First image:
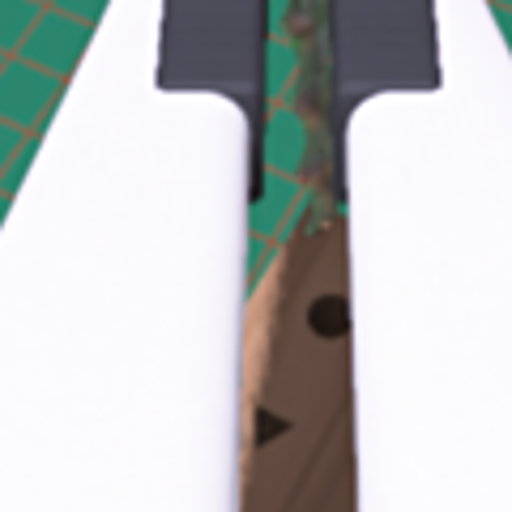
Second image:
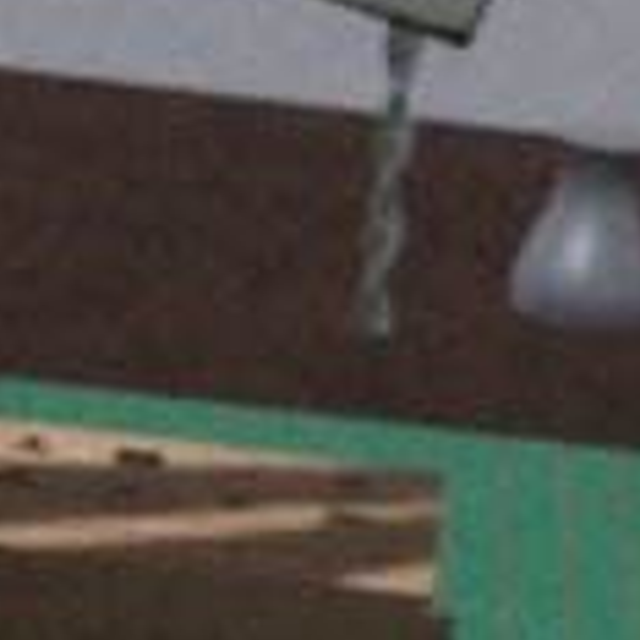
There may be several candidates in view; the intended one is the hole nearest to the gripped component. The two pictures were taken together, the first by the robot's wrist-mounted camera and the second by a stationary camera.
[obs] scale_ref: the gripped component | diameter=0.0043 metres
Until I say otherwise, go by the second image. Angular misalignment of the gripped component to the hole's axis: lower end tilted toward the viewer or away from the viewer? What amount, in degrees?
0°

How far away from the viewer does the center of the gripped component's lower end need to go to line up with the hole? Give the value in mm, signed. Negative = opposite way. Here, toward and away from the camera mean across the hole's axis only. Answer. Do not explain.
0

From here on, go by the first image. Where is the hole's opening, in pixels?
[331, 316]

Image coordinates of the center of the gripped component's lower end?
[322, 218]

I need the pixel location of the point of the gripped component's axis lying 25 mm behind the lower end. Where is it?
[308, 57]

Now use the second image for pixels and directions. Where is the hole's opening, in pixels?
[353, 483]

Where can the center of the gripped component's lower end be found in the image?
[370, 330]

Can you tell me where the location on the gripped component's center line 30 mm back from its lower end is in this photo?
[400, 69]

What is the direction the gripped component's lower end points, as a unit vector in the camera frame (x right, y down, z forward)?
[-0.13, 0.94, 0.32]

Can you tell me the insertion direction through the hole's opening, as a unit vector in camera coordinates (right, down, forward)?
[-0.13, 0.94, 0.32]

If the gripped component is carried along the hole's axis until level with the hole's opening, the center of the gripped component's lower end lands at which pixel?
[352, 483]

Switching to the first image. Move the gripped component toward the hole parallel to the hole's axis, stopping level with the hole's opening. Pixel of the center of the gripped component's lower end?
[331, 317]
